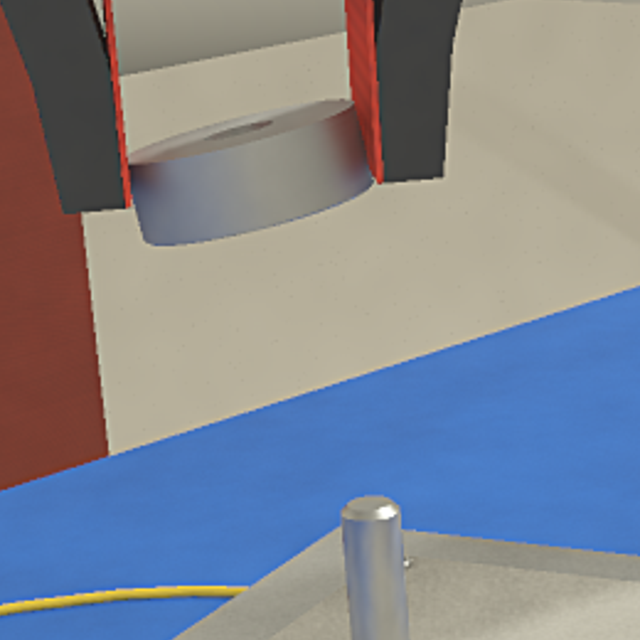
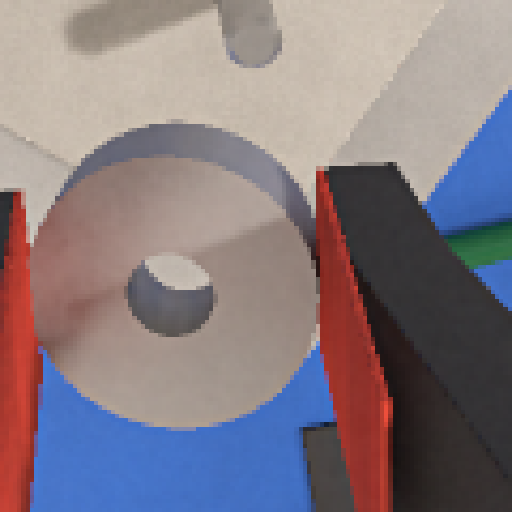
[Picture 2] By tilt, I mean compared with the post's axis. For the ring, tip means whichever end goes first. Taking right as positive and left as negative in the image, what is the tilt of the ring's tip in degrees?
9°

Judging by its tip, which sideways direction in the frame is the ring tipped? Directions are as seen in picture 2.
Right

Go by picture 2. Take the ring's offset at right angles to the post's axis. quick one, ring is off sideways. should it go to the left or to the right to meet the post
to the right

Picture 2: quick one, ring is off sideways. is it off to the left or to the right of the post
to the left

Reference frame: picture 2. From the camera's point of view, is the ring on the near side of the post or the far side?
The far side.

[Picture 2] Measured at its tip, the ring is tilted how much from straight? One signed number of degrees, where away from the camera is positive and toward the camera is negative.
+5°

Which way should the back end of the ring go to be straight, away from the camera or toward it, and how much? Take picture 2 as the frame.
Away from the camera, 5 degrees.
